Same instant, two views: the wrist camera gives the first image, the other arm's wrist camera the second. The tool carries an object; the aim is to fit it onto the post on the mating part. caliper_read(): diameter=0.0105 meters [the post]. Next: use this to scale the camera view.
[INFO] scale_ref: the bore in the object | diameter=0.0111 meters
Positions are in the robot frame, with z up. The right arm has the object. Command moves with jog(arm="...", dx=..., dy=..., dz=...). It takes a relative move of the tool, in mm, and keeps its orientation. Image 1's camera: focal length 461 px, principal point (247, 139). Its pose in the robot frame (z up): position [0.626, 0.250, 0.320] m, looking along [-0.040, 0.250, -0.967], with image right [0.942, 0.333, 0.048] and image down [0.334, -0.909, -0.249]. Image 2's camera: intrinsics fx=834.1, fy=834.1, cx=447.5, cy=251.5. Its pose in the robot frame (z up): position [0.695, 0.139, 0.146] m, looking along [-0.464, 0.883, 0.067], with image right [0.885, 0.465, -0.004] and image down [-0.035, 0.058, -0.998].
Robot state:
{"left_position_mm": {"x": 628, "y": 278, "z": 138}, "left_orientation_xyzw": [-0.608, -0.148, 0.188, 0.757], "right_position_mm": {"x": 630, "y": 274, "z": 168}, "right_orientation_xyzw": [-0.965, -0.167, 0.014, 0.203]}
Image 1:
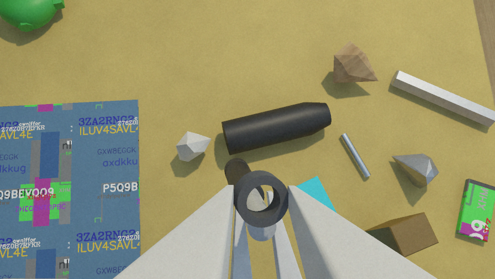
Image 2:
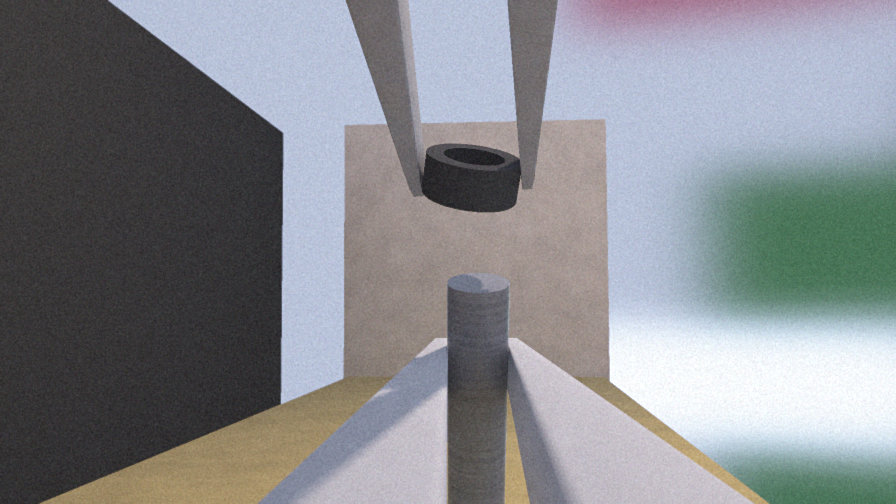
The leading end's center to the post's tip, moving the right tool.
jog(arm="right", dx=6, dy=-8, dz=-16)
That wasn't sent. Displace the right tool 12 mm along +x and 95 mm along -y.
jog(arm="right", dx=12, dy=-95, dz=0)
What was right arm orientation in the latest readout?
[-0.965, -0.167, 0.014, 0.203]
